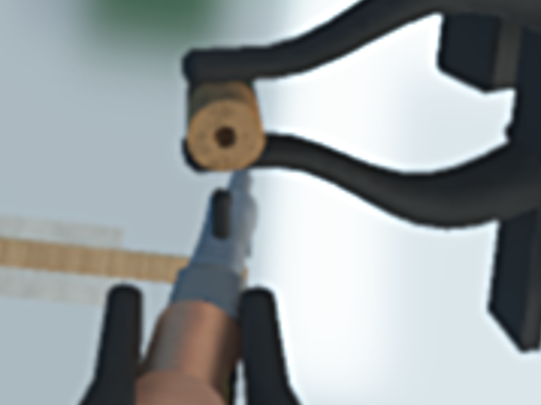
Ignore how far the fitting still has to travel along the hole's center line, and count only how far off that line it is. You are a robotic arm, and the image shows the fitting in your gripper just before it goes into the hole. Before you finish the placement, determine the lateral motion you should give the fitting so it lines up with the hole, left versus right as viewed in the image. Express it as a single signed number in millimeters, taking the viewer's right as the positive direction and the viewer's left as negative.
-2.3 mm
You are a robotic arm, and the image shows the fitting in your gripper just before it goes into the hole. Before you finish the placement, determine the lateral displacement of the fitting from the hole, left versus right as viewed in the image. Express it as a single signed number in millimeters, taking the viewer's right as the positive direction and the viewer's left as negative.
+2.3 mm
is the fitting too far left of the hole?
no
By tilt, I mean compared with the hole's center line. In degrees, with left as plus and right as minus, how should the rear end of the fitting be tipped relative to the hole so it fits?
-12°
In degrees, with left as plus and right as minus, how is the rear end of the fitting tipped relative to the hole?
+12°
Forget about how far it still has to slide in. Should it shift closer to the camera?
Yes
